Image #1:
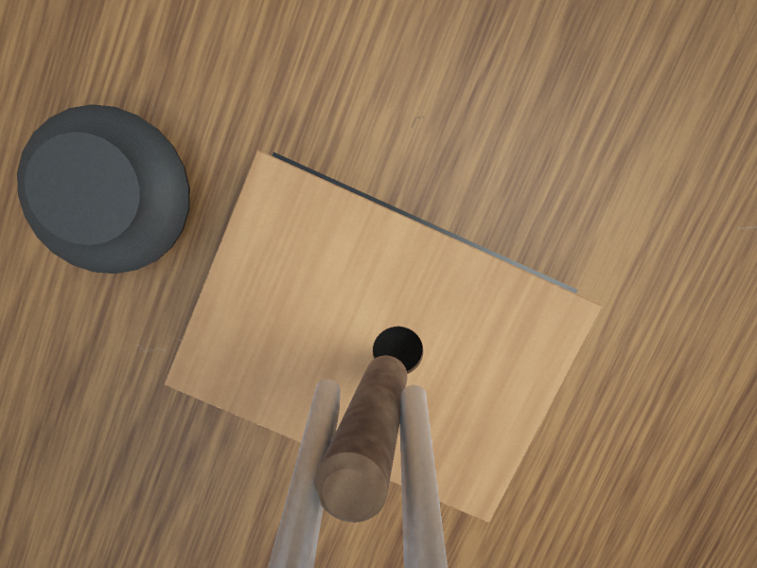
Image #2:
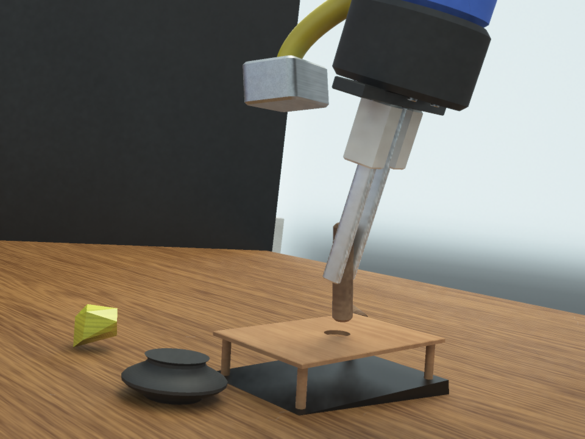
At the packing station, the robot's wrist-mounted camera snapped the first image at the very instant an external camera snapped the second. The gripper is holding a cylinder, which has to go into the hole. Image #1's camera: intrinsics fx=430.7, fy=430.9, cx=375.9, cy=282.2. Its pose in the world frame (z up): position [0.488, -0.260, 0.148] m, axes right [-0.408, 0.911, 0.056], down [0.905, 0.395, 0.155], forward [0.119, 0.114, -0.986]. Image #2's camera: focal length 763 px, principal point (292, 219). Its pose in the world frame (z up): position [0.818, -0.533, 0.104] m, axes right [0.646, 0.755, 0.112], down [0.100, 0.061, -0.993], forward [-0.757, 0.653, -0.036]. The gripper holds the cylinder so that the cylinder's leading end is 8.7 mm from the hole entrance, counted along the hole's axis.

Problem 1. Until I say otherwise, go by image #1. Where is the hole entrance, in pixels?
(397, 351)

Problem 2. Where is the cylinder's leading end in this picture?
(387, 374)

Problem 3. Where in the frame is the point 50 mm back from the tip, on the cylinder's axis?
(353, 478)

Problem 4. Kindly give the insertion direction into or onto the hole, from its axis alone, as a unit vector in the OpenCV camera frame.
[0.01, -0.12, 0.99]

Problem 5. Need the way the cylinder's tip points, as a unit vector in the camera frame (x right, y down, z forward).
[0.13, -0.12, 0.98]

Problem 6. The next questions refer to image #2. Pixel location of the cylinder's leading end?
(342, 319)

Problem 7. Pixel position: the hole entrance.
(337, 333)

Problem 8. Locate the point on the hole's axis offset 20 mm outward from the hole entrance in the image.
(339, 297)

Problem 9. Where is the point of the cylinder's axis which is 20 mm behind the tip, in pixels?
(342, 284)

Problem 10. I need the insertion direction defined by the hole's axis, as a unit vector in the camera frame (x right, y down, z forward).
[-0.05, 0.99, 0.08]

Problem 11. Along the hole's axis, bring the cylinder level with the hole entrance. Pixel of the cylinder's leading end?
(341, 335)

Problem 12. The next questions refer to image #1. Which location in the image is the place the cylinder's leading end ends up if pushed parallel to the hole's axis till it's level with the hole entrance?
(386, 364)

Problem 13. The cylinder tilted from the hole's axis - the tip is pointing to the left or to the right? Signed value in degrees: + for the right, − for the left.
7

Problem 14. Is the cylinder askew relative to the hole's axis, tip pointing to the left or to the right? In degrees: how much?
right, 7 deg

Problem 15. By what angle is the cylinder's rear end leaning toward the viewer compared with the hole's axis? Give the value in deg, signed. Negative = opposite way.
1

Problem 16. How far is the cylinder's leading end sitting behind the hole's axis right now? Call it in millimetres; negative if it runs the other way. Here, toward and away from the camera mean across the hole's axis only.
4

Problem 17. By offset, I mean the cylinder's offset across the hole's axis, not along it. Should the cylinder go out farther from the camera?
No

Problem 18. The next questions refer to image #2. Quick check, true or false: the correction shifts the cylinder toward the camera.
False
